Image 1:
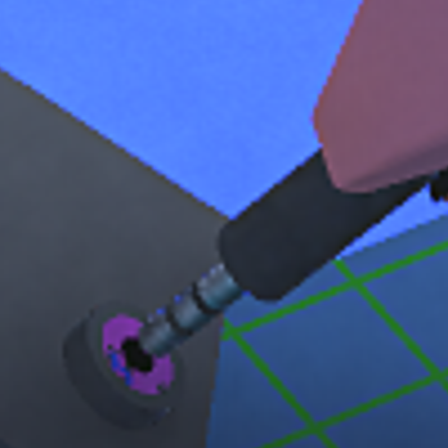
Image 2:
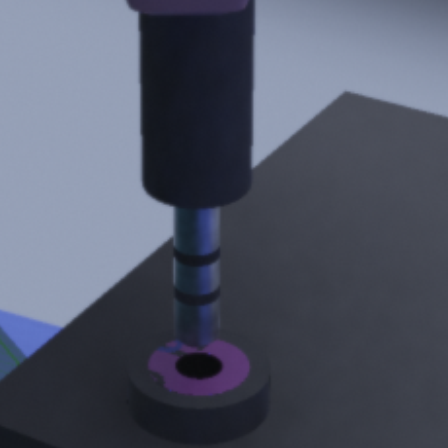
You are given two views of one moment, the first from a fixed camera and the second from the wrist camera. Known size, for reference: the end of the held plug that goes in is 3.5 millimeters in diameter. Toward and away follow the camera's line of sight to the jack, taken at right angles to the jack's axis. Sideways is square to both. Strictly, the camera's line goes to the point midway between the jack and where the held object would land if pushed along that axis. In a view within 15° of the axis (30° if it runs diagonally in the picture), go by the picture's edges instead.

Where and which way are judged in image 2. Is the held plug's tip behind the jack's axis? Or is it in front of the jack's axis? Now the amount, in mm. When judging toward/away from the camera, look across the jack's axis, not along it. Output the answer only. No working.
0.6 mm behind
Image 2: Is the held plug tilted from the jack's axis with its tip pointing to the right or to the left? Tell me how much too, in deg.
1 deg right
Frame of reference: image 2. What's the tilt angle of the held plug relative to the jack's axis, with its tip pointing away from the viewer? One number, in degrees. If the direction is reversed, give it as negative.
1
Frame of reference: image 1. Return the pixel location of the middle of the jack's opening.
(137, 355)
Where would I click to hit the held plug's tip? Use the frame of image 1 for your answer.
(148, 344)
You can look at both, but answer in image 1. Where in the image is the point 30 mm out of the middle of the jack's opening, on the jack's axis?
(360, 170)
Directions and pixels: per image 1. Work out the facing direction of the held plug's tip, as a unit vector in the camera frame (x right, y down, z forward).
[-0.57, 0.39, 0.72]
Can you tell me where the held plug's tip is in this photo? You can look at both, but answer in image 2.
(196, 338)
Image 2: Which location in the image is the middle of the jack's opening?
(199, 366)
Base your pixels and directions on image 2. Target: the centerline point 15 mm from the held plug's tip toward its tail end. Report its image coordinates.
(196, 169)
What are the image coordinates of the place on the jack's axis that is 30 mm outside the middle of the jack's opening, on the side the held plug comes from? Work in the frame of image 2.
(204, 9)
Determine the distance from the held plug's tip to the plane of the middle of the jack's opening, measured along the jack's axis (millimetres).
2.2
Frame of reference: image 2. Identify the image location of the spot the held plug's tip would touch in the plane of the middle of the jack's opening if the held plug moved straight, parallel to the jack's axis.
(196, 362)
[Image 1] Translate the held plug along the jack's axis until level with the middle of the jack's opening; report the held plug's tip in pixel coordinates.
(133, 356)
